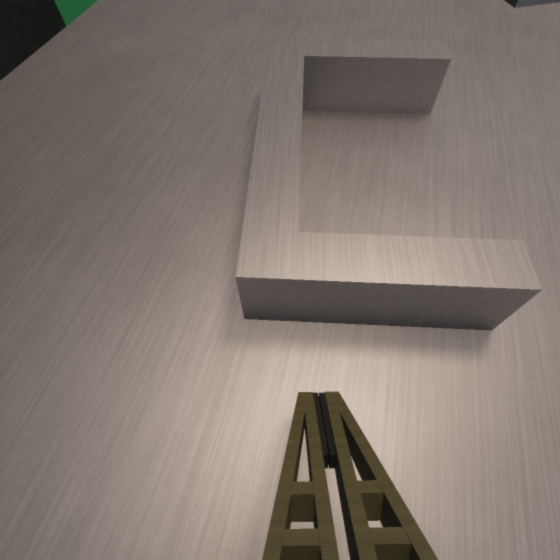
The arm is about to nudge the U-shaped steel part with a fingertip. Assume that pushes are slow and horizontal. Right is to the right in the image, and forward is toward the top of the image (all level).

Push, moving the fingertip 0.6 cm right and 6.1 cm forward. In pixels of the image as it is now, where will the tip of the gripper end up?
(324, 226)

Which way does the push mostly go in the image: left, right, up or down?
up

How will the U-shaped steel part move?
It slides along with almost no turn.

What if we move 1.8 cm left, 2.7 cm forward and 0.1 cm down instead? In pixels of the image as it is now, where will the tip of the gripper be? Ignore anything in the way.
(256, 309)

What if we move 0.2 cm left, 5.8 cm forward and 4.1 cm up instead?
(309, 128)
